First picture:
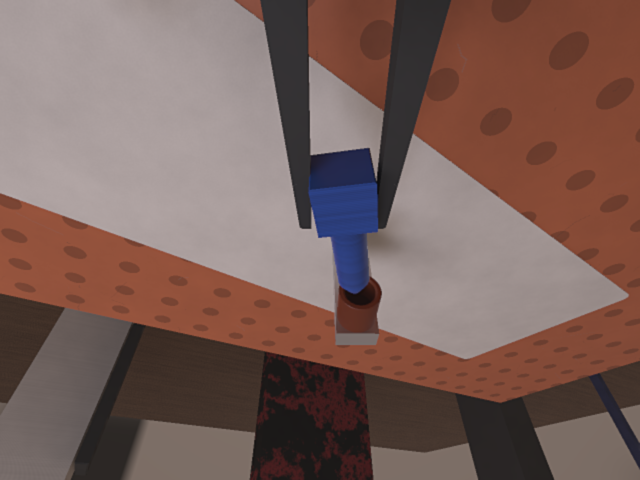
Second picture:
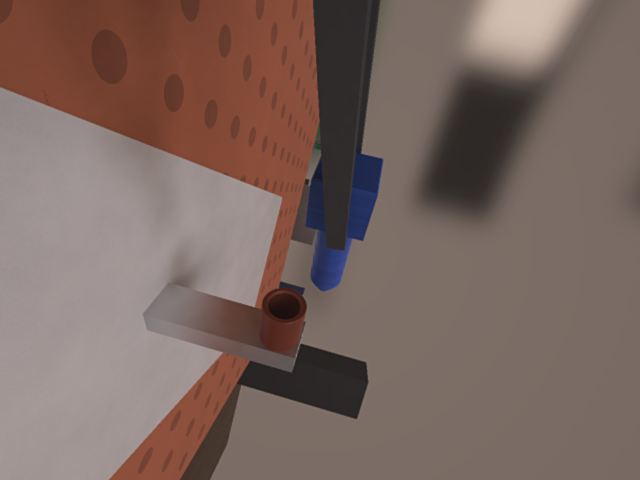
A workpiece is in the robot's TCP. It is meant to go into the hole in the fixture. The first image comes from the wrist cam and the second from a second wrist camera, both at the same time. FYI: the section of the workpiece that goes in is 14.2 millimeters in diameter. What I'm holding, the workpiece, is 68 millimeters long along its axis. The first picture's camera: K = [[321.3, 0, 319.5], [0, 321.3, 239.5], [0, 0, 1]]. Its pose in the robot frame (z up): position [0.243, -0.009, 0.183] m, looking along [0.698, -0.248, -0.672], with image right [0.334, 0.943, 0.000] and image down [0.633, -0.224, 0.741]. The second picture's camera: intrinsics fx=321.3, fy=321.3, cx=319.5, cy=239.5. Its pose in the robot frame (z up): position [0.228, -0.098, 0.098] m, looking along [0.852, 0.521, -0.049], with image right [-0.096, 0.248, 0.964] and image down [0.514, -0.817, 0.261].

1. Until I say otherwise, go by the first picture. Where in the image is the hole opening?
[360, 290]

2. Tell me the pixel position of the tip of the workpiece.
[354, 288]

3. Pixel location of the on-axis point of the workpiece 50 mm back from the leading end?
[345, 209]

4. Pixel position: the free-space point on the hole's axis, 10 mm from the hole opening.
[361, 280]

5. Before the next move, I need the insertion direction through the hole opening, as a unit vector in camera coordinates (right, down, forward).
[0.00, 0.67, 0.74]

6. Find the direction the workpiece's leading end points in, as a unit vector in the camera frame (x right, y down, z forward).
[0.14, 0.68, 0.72]

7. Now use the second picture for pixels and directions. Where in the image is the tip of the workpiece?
[323, 286]

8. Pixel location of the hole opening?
[284, 304]

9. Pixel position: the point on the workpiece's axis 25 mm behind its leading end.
[330, 253]

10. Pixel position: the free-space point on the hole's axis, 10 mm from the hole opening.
[286, 292]

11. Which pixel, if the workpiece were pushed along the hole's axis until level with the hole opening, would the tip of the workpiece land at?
[313, 323]

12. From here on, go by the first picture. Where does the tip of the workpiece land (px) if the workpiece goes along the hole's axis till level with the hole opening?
[350, 319]

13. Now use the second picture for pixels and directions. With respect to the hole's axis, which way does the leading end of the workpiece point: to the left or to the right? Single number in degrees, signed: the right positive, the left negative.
2

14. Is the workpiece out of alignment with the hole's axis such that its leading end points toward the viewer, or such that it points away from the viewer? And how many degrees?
away, 8°

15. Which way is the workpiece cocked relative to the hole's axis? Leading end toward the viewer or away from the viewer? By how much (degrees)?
away, 8°

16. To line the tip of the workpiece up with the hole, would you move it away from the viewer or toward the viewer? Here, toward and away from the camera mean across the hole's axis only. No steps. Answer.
away

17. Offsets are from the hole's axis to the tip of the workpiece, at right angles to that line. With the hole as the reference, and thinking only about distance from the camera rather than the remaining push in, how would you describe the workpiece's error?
Closer to the camera than the target
